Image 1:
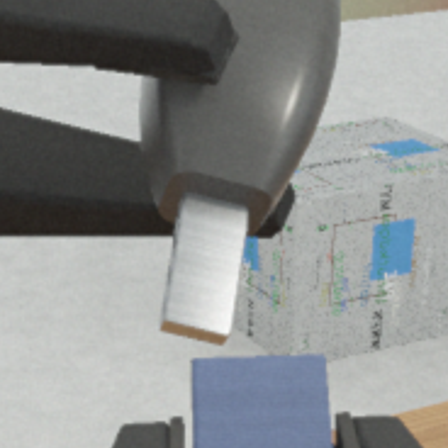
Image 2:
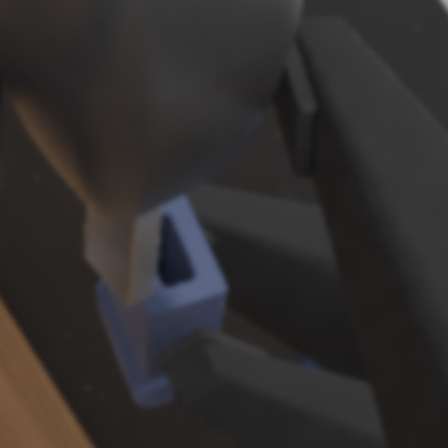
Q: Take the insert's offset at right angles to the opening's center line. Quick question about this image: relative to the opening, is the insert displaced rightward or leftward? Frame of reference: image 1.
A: It's displaced leftward.
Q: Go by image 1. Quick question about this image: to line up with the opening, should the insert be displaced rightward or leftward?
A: It should be displaced rightward.
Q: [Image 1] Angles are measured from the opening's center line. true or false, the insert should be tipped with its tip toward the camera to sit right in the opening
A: true
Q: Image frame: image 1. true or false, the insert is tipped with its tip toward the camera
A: false
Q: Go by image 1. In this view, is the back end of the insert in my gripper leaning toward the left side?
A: No
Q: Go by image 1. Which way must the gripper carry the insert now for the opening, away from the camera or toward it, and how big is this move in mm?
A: Toward the camera, 9 mm.
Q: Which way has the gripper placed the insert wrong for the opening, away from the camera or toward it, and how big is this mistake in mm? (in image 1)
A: Away from the camera, 9 mm.
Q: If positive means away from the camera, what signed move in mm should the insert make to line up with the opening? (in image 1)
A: -9 mm
